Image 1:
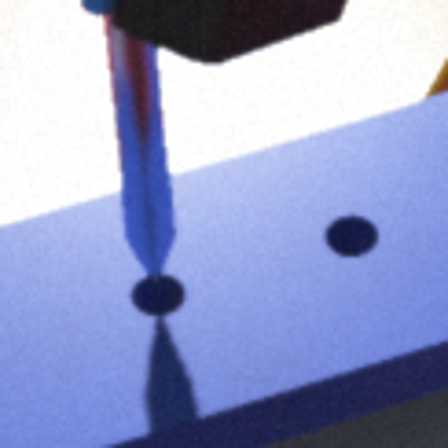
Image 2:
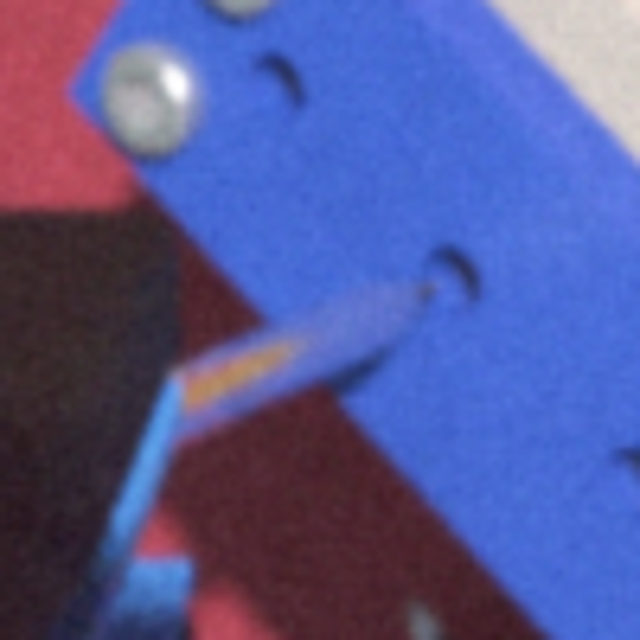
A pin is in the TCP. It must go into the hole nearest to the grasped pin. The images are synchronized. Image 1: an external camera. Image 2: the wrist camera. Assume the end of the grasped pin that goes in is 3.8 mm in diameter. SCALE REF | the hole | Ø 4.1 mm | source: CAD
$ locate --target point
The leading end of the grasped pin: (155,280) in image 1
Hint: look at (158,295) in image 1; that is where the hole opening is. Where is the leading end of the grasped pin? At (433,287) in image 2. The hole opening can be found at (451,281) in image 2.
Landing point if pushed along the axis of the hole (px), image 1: (156,294)
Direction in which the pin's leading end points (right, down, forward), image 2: [0.55, -0.29, 0.78]
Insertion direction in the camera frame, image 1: [-0.05, 0.55, 0.83]
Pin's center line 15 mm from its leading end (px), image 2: (266,366)
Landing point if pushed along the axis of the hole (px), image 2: (451,279)
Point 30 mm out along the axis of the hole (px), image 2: (95,441)

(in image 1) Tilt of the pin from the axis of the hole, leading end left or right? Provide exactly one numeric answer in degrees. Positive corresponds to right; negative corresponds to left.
-1
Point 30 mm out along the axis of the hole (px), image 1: (126,29)

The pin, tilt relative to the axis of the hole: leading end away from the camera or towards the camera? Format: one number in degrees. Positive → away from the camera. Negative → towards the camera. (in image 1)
0
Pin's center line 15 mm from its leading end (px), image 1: (142,153)
